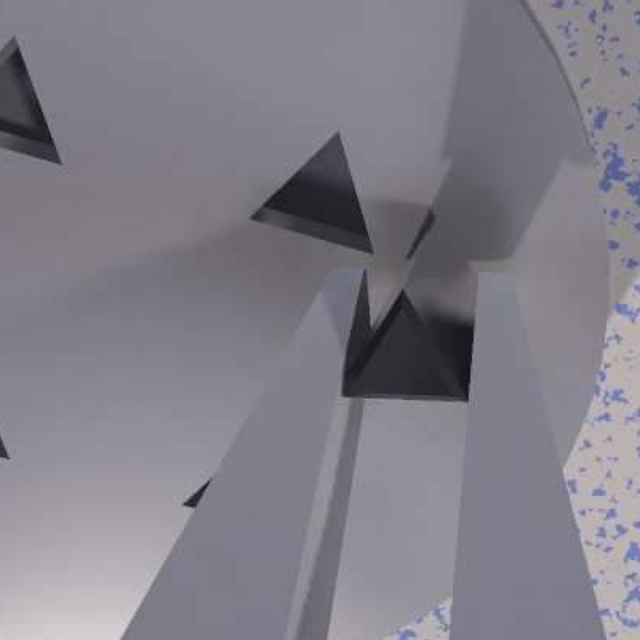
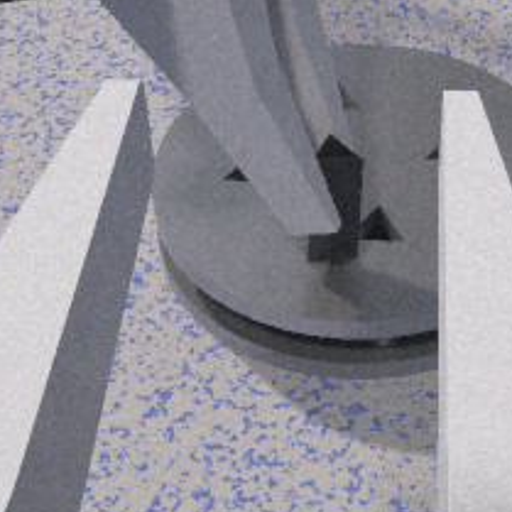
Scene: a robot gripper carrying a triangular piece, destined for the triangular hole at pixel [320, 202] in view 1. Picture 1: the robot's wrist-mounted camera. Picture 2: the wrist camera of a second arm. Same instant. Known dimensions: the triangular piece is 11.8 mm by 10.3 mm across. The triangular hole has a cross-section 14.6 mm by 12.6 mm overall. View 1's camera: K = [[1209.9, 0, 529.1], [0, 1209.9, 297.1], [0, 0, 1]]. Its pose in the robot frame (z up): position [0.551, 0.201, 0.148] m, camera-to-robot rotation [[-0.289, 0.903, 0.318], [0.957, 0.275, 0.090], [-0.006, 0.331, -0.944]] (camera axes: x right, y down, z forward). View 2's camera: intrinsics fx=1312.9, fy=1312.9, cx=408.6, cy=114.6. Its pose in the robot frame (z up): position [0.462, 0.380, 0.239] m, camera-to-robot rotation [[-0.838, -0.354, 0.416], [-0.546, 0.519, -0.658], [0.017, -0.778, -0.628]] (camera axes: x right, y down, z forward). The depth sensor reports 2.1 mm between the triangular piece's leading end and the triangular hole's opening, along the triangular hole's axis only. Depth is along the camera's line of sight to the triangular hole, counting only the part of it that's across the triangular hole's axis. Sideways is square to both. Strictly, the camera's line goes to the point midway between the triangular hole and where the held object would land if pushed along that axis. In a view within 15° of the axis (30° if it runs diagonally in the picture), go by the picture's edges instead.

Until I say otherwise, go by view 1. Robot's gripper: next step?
Tilt the triangular piece's back end 3 degrees right, pivoting on its tip. Roll it 15 degrees clockwise, as seen from its back end. Move the triangular piece 15.1 mm left and 1.0 mm closer to the camera. Then slide it straight in.

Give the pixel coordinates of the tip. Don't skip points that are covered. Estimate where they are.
(439, 269)

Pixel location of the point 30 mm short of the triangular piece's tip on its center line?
(404, 359)

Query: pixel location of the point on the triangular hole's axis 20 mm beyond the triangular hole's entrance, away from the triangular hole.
(285, 255)

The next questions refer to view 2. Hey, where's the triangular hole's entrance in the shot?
(376, 228)

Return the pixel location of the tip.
(330, 253)

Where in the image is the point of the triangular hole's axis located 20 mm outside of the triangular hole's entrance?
(376, 166)

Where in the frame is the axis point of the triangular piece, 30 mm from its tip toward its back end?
(334, 155)

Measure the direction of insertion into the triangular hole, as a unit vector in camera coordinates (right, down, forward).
[-0.02, 0.78, 0.63]

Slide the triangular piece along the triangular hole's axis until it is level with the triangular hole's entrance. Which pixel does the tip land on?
(330, 259)

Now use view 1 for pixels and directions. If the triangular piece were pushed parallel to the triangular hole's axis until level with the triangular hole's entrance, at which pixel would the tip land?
(441, 263)

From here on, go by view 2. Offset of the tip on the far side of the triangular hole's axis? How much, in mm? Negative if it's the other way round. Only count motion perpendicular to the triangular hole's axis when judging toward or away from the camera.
-10.3

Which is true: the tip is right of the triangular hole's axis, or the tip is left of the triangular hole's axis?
left

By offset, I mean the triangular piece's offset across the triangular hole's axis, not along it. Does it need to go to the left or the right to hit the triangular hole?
right
